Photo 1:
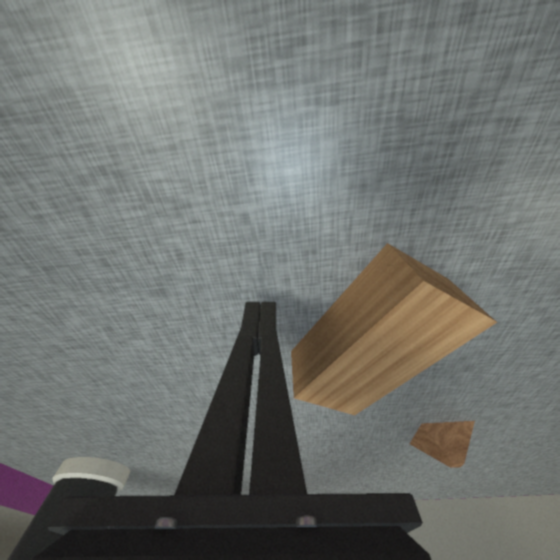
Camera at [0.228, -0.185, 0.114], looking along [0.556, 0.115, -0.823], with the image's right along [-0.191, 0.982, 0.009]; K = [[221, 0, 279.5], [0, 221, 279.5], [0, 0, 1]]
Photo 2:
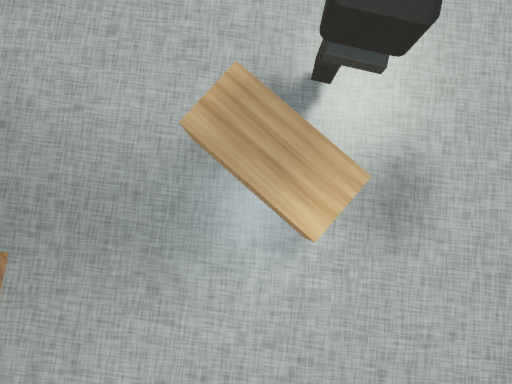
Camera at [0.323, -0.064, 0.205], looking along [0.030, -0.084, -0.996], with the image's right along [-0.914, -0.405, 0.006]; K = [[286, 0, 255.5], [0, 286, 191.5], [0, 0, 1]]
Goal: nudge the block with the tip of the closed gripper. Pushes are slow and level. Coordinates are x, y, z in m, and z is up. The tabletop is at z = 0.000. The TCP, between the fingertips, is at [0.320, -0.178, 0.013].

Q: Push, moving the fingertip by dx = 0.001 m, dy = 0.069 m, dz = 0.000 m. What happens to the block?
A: It slides, and turns clockwise by about 10° (seen from above).

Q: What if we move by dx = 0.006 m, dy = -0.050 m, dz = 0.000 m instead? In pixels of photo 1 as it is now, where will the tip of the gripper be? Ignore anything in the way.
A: [176, 305]
